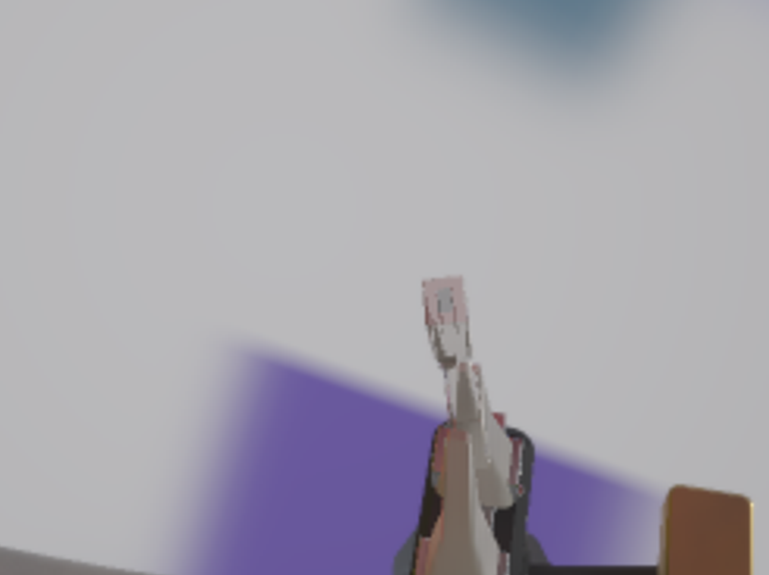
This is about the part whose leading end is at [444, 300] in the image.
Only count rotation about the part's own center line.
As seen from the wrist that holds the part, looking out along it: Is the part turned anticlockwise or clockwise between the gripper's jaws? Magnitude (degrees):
clockwise, 14°

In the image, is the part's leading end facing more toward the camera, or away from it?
toward
